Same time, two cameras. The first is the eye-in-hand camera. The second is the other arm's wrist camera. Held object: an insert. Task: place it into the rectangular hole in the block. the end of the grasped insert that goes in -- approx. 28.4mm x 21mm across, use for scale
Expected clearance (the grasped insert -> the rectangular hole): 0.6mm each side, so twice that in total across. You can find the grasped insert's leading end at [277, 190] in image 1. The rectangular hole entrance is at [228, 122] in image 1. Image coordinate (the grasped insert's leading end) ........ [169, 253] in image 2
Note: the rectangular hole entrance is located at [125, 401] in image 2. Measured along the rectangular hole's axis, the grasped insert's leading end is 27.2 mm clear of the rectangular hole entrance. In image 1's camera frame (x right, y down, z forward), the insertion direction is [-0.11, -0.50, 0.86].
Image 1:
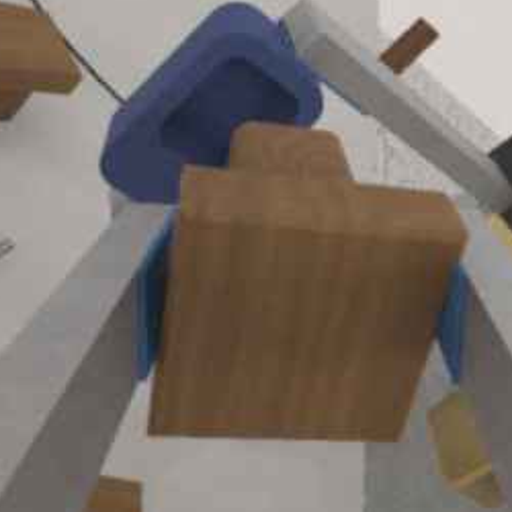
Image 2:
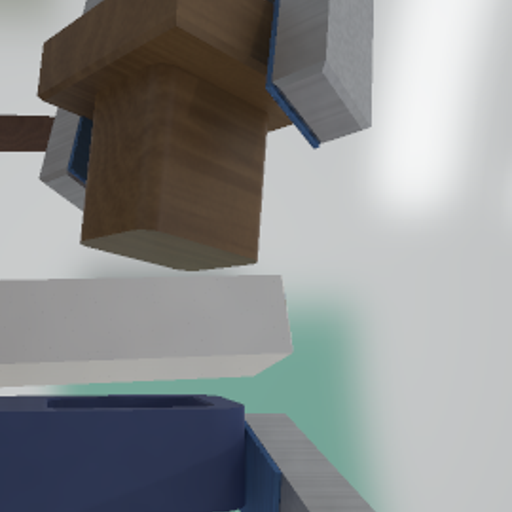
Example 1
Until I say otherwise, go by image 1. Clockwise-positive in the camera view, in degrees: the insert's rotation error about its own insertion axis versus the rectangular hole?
-33°
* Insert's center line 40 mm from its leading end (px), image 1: [303, 338]
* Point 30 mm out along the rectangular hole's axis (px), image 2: [125, 242]
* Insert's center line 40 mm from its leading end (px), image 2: [188, 45]
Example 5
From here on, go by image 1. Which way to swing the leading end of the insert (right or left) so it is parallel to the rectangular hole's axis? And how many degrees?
Right, 2°
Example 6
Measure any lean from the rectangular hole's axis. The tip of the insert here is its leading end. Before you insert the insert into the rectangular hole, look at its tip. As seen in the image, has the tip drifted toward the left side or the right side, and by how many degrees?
The left side, 2 degrees
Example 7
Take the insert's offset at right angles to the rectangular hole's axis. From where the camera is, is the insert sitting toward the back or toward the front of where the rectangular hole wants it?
front
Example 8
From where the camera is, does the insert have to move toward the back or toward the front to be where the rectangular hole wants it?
back
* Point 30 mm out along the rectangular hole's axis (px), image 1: [228, 207]
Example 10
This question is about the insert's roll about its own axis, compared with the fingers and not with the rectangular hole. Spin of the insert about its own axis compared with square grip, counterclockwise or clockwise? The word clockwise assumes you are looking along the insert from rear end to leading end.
Clockwise
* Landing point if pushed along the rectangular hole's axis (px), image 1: [270, 116]
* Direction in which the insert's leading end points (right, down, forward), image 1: [-0.15, -0.39, 0.91]
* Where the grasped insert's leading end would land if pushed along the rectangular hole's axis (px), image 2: [170, 404]
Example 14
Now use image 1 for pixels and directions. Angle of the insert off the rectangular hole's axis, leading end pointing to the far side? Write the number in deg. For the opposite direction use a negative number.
7
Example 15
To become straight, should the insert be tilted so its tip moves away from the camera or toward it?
It should be tilted so its tip moves toward the camera.
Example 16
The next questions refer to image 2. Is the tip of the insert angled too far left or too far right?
Too far left
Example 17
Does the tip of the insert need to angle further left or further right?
Further right
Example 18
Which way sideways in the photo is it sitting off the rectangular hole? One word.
right
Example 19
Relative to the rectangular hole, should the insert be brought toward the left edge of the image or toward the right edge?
It should be brought toward the left edge.
